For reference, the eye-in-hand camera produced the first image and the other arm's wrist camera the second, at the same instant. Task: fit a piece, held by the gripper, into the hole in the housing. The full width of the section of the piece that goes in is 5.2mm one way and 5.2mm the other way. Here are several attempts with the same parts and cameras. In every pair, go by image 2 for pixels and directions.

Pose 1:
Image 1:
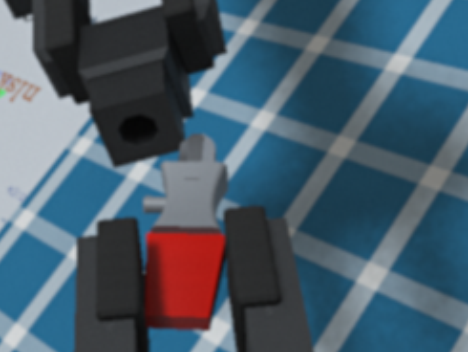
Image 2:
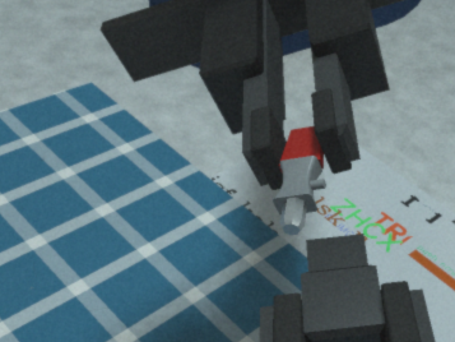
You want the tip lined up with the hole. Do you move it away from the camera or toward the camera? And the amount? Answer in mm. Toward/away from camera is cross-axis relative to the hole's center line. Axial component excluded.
Away, 0.3 mm
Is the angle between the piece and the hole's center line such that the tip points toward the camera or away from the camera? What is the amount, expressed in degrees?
Toward, 0.3°
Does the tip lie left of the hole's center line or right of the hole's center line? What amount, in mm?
Left, 9.6 mm
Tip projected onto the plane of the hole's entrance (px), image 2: (292, 257)
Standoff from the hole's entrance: 7.6 mm

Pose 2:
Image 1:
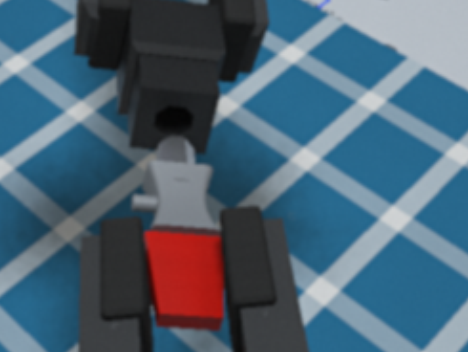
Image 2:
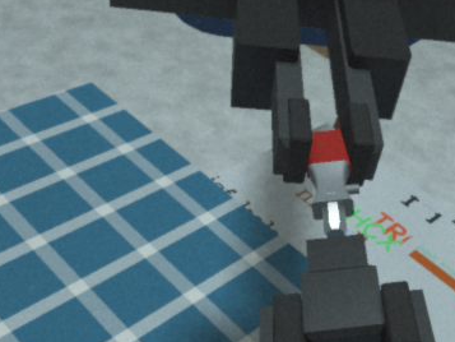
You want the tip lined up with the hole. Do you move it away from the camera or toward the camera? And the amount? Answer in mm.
0.0 mm
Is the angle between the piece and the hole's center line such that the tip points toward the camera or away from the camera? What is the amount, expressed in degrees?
Toward, 0.2°
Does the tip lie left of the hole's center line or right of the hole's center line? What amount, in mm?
Right, 0.3 mm
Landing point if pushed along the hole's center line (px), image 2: (338, 253)
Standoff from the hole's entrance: 5.4 mm

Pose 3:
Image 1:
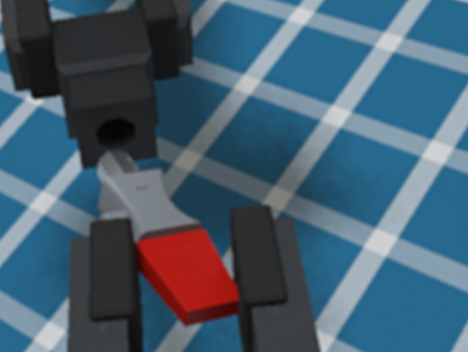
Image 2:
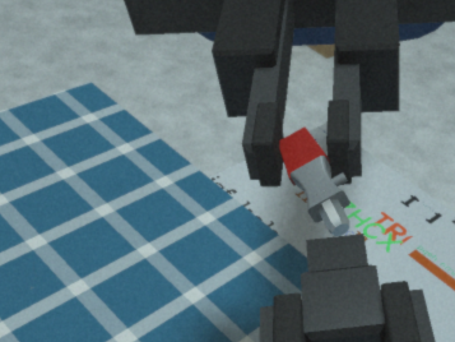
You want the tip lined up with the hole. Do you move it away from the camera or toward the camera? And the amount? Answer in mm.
Away, 0.3 mm
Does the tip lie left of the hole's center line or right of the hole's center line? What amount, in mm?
Right, 1.6 mm
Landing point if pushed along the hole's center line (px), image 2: (343, 252)
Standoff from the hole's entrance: 6.3 mm

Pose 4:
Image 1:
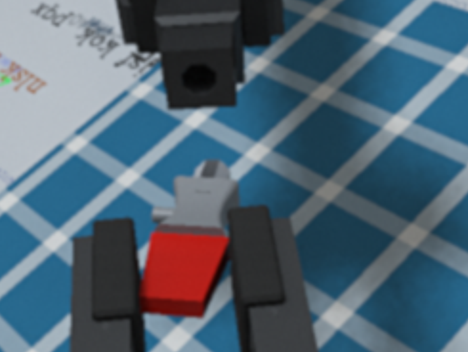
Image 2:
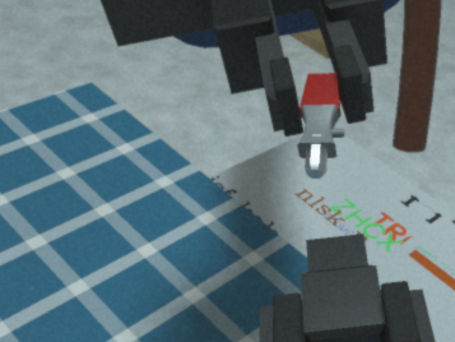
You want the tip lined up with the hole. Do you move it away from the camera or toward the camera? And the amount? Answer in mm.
Toward, 0.6 mm
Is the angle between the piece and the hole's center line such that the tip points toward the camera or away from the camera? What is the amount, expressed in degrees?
Away, 7.8°
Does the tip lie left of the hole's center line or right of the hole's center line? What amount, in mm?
Left, 3.1 mm
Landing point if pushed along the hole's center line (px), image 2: (322, 257)
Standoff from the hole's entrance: 25.2 mm

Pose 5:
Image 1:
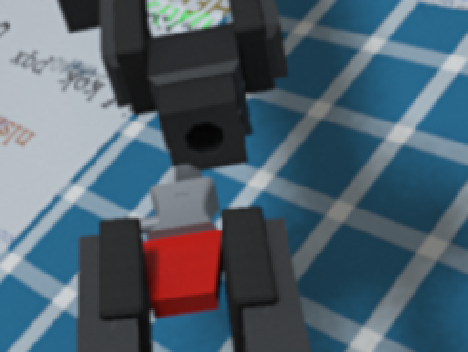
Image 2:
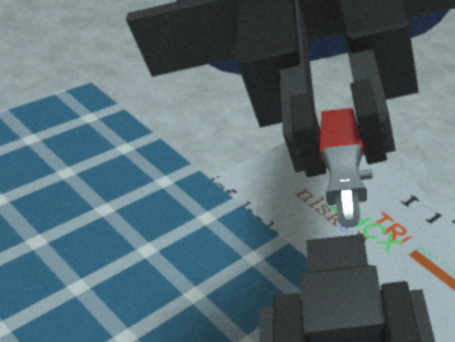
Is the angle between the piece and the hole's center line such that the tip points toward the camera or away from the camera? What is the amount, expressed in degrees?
Away, 8.9°
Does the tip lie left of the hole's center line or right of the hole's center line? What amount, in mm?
Right, 3.6 mm
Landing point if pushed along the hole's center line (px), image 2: (353, 252)
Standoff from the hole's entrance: 8.2 mm

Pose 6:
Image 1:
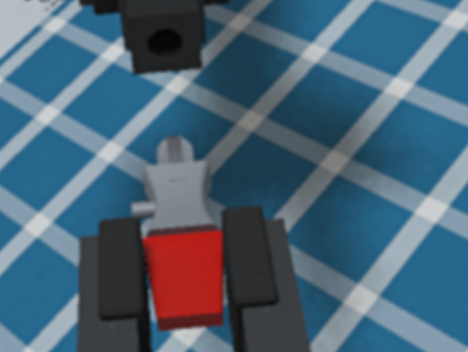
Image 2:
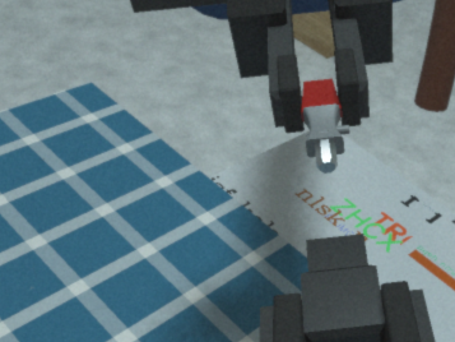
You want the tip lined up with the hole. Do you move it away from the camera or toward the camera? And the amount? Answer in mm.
0.0 mm
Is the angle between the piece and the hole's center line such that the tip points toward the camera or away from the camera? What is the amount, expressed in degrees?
0.0°
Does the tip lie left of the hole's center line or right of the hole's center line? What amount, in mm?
0.0 mm
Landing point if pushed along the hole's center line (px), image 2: (336, 254)
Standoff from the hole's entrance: 26.4 mm
